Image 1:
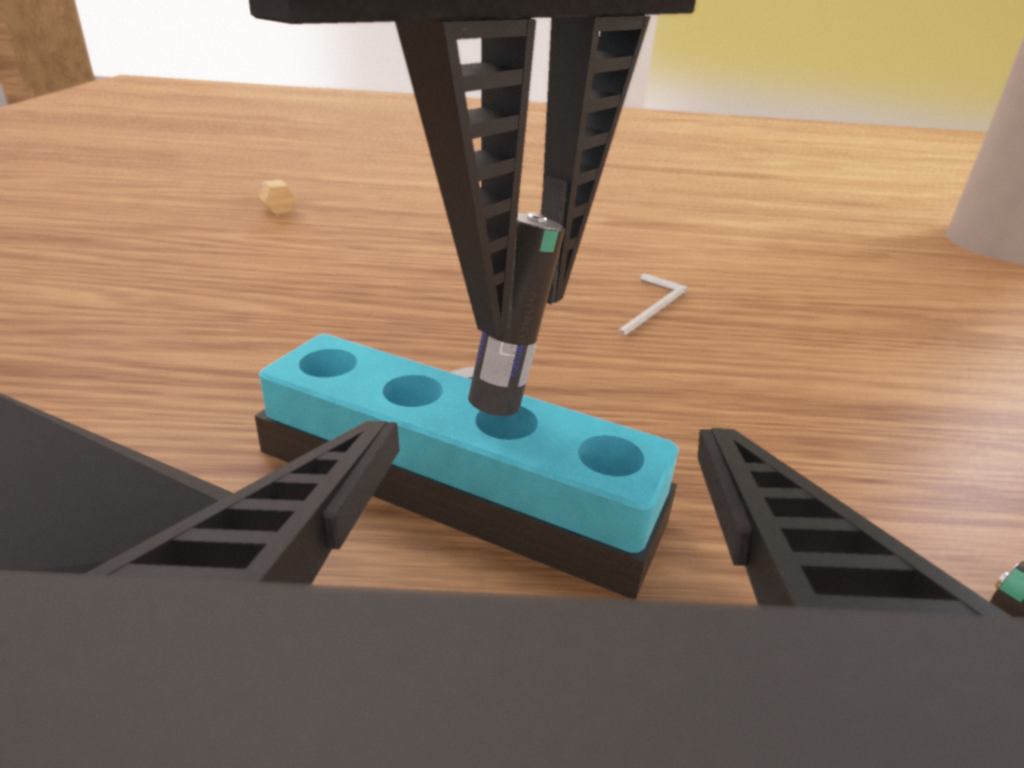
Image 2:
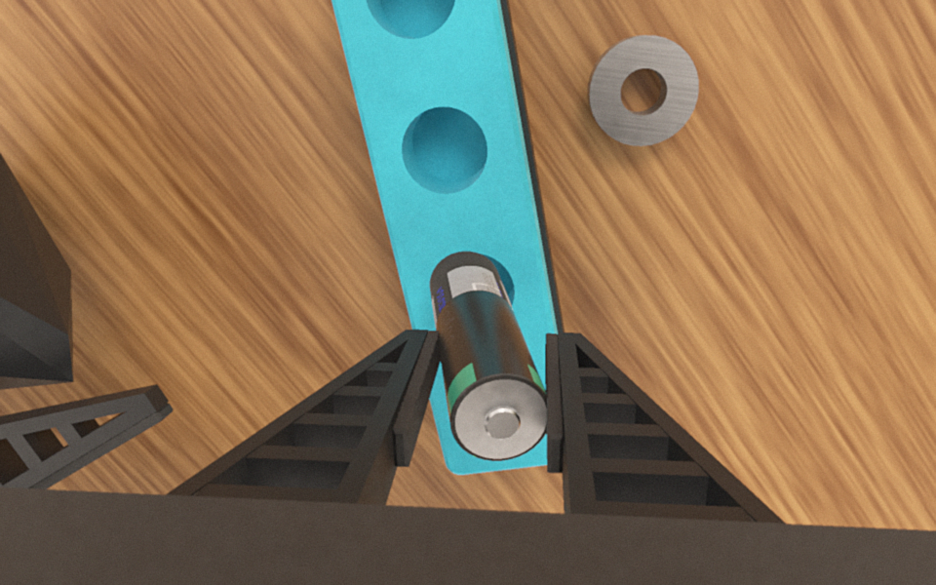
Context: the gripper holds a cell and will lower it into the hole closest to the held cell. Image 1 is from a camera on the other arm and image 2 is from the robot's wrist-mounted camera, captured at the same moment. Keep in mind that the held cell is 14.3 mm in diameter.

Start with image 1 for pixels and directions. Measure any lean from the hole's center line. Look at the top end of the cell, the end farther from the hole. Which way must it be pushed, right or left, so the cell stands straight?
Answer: Left

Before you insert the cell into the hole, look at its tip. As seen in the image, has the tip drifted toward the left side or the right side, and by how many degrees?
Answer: The left side, 9 degrees

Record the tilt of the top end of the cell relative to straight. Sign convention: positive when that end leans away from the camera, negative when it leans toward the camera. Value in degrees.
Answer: 8°

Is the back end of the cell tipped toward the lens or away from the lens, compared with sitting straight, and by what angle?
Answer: Away from the lens, 8°

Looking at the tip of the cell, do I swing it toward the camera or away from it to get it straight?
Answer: Away

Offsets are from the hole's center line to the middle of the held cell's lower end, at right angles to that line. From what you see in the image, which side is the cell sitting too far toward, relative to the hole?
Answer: The left

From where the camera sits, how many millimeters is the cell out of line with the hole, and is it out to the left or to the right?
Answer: 3.8 mm, to the left

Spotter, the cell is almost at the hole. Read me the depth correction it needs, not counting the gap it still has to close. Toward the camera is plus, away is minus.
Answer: +0.8 mm
